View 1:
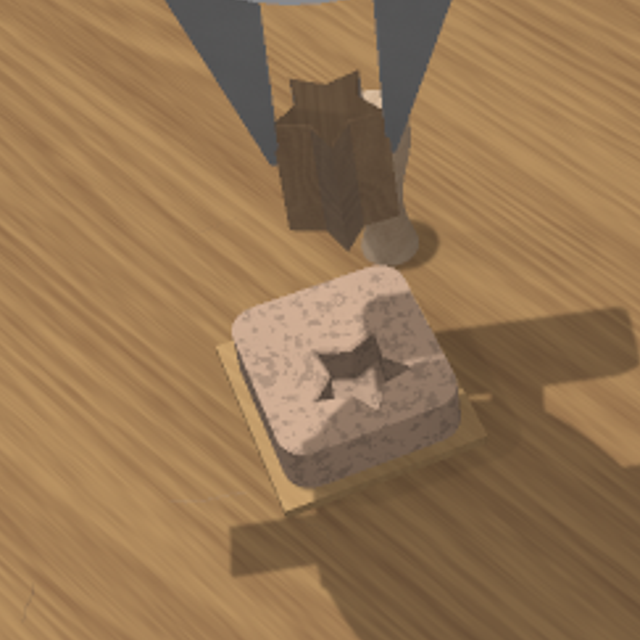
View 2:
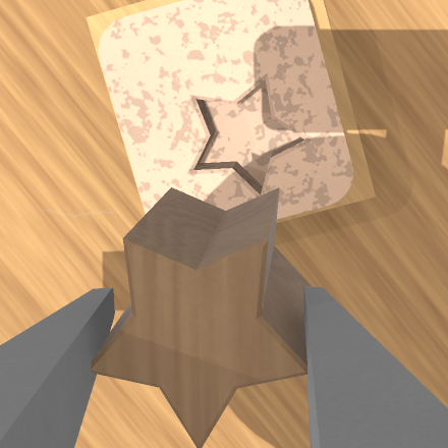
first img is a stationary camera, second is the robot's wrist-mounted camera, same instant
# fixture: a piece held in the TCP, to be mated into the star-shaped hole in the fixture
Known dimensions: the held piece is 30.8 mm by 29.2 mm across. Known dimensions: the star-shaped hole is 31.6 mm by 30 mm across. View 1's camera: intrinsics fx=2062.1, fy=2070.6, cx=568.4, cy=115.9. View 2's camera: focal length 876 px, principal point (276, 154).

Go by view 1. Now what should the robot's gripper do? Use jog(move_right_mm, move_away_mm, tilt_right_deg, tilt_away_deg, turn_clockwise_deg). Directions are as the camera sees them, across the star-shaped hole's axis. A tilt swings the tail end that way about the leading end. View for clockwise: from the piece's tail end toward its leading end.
jog(-2.8, 12.5, 0, 0, -15)
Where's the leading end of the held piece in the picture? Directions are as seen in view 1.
(343, 211)
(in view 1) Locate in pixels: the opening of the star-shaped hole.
(359, 370)
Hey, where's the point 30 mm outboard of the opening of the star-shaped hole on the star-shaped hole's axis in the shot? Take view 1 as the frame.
(348, 306)
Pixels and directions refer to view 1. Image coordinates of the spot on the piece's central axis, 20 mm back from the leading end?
(335, 160)
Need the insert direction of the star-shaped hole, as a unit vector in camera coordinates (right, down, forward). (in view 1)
[0.03, 0.72, 0.69]
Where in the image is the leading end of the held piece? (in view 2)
(226, 259)
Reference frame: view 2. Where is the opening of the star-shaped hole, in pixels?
(243, 137)
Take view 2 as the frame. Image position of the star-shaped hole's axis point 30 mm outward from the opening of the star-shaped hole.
(233, 151)
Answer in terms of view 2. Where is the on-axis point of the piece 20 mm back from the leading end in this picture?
(214, 291)
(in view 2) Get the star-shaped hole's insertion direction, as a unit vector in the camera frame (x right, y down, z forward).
[0.04, -0.13, 0.99]
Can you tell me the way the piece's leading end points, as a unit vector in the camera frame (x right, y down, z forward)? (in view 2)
[0.04, -0.13, 0.99]
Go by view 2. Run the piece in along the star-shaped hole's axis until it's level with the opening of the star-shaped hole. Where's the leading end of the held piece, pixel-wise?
(256, 182)
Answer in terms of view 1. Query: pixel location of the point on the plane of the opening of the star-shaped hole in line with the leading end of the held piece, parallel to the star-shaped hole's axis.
(373, 400)
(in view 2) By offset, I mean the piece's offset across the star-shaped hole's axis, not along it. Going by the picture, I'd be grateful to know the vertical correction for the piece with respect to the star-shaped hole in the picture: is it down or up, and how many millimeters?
Up, 12.4 mm
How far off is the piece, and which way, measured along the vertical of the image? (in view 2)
12.4 mm toward the bottom
